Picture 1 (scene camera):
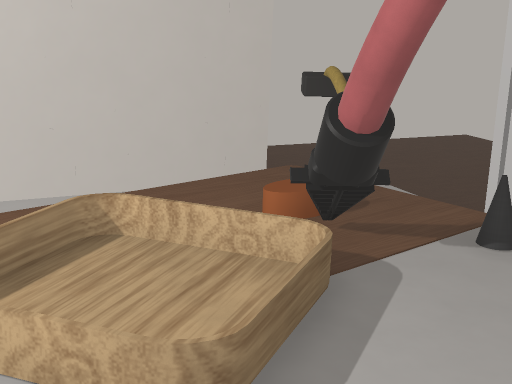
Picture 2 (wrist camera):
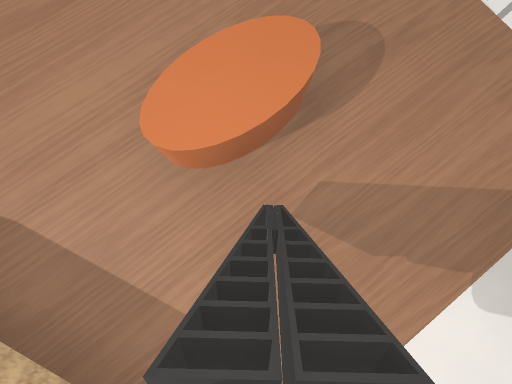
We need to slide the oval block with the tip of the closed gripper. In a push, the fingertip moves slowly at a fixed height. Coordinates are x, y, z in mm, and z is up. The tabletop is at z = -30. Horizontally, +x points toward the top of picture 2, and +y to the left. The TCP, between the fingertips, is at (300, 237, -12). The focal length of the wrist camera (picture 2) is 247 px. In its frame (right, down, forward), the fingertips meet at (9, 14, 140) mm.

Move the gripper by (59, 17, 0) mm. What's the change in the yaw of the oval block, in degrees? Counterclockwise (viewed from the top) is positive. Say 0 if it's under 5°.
0
